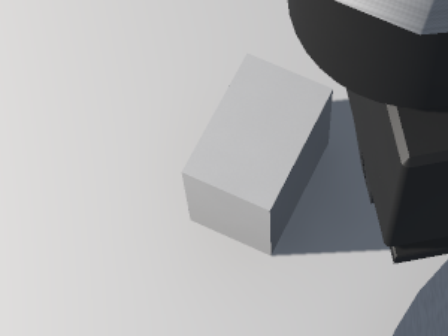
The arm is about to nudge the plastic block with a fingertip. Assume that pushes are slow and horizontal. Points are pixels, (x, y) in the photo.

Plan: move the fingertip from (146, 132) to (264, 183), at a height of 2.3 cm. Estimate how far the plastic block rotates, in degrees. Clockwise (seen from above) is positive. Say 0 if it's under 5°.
-38
